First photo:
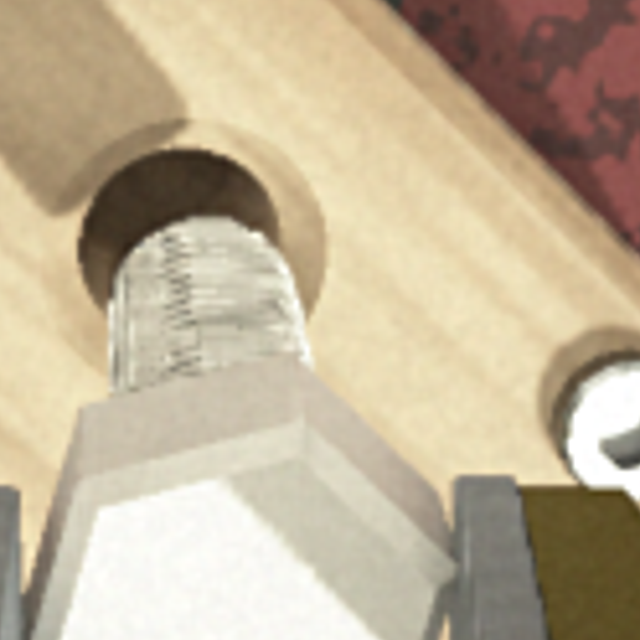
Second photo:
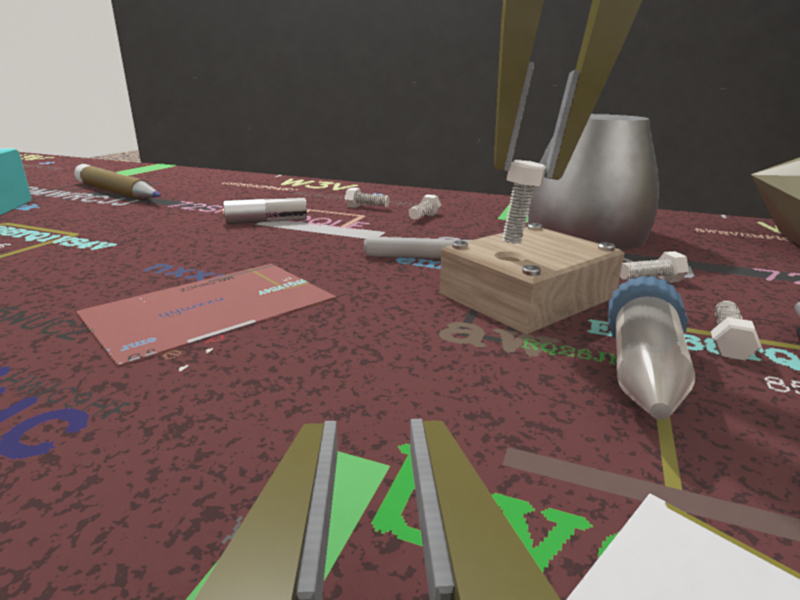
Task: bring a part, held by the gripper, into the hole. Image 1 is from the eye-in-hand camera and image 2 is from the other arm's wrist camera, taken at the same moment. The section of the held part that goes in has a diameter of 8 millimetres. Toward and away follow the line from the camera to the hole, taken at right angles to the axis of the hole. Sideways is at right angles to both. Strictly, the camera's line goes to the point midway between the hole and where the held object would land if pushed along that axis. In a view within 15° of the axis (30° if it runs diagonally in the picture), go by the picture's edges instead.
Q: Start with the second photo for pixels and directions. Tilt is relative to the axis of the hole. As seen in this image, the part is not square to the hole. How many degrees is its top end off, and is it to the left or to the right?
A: 6 degrees, to the right
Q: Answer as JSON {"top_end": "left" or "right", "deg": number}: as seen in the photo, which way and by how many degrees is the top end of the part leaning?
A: {"top_end": "right", "deg": 6}
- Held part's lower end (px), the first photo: [203, 306]
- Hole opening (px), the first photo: [185, 258]
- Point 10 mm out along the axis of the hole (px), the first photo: [219, 336]
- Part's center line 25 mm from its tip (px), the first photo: [233, 566]
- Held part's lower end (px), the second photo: [511, 241]
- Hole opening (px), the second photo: [510, 256]
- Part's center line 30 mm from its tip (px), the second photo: [528, 164]
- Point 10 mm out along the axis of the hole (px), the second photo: [512, 232]
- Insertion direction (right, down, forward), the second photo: [-0.01, 0.92, 0.40]
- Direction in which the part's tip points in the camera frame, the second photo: [-0.12, 0.91, 0.40]
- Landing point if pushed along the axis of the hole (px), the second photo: [510, 256]
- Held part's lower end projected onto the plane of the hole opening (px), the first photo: [183, 259]
